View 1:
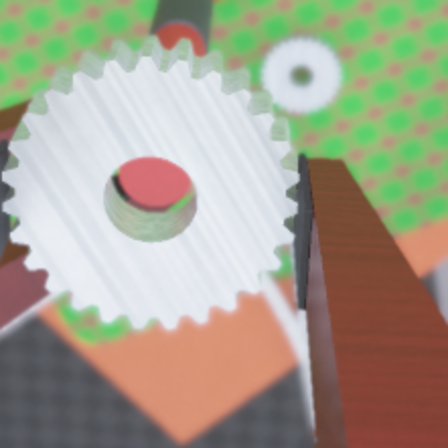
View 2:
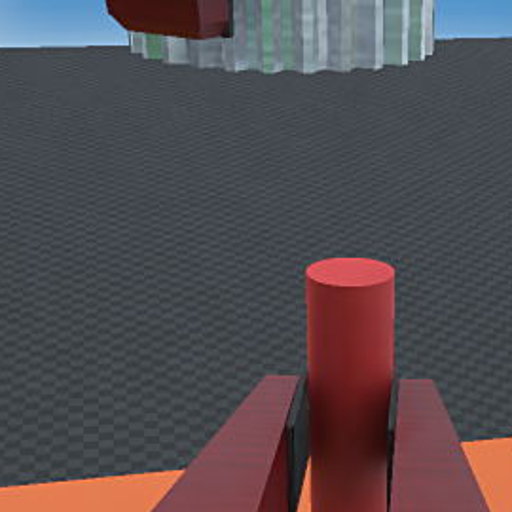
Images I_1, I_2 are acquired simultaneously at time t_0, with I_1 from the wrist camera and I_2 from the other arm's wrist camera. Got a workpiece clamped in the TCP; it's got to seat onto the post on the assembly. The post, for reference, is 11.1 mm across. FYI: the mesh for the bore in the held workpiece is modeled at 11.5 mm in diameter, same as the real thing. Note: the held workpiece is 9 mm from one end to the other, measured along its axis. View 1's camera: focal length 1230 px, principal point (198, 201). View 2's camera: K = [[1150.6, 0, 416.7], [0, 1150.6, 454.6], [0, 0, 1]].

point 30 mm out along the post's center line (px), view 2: (350, 16)
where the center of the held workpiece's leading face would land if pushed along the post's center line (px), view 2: (288, 252)
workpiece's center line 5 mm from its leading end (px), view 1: (152, 188)
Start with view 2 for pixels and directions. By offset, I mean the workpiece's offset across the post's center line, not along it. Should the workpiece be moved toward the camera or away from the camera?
toward the camera
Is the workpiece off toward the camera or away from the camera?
away from the camera
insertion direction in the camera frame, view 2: [-0.03, 0.88, 0.47]
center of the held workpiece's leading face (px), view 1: (155, 172)
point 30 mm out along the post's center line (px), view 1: (139, 263)
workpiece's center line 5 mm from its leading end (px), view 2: (282, 2)
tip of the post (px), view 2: (350, 271)
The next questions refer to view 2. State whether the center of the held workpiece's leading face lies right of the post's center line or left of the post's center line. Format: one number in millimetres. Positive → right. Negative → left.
-7.8
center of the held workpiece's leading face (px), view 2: (283, 46)
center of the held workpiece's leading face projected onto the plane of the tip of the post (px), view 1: (167, 105)
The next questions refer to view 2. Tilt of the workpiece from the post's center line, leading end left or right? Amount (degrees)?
0 degrees
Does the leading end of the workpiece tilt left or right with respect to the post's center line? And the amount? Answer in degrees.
0 degrees
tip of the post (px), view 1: (155, 172)
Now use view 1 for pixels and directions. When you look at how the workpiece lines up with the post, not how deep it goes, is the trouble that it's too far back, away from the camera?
No
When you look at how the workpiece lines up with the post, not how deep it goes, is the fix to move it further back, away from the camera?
Yes
